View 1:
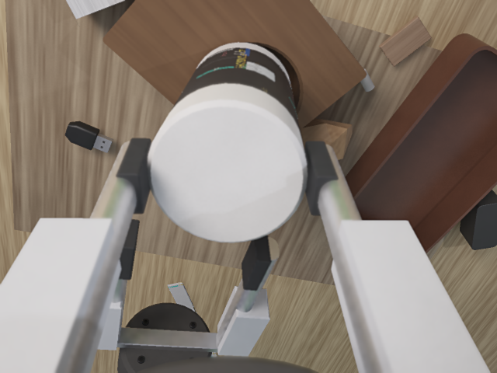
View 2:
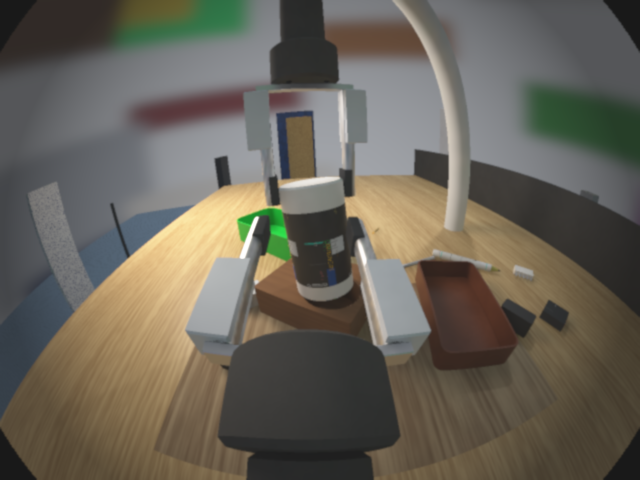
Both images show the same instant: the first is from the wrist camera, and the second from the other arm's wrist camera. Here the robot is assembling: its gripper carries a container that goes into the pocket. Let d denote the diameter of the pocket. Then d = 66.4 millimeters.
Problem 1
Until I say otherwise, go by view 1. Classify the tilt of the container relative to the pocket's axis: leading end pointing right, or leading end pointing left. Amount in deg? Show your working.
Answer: Leading end at (241, 93)
50 mm back along its center line: (236, 120)
If it were straight, that would be at (242, 128)
The difference has a component of 5.4 px left
At about 1.83 px/mm, that's 5.4 / 1.83 = 3.0 mm
Its rear end leans asin(3.0 / 50) = 3° that way, so its leading end points right
Final answer: Right, 3 degrees
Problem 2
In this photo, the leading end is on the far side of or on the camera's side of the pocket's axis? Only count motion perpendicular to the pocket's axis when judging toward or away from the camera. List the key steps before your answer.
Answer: View 1: leading end at (241, 93), pocket at (250, 95)
View 2: leading end at (325, 285), pocket at (331, 289)
Let g be the gap along the axis, d the offset away from view 1's camera, and s the offset to the right in view 1
s ≈ -6.0 mm
In view 1 it looks -2.0 mm out along the axis: 0.38 g + 0.92 d + 0.03 s = -2.0
In view 2 it looks 4.8 mm out along the axis: 0.79 g - 0.56 d + 0.23 s = 4.8
Solving: g = 5.0 mm, d = -4.0 mm
Final answer: Camera's side
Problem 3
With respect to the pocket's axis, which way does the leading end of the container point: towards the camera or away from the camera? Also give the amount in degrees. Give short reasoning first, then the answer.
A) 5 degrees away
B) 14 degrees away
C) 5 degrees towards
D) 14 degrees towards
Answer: If it were straight, the container would be seen about 22° from end-on
It's seen about 17° from end-on
Its rear end leans 22 - 17 = 5° towards the camera, so its leading end points away from the camera
Final answer: A
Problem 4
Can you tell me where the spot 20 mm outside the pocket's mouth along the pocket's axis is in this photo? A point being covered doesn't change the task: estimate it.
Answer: (251, 108)
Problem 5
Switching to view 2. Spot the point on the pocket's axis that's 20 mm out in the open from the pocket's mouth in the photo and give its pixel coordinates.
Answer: (331, 275)
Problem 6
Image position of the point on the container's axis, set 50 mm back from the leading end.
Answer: (319, 246)
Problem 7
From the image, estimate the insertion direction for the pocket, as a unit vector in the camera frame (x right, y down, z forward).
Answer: [0.05, 0.90, 0.42]
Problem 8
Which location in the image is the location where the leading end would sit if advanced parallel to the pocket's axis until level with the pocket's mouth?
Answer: (325, 288)
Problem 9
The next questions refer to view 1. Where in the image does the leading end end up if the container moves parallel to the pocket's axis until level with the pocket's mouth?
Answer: (241, 90)
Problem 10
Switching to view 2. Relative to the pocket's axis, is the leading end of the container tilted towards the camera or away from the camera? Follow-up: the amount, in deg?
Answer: Towards, 4 degrees
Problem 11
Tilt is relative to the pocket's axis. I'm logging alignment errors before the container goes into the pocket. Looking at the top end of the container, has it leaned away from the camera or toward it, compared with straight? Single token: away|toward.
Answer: away
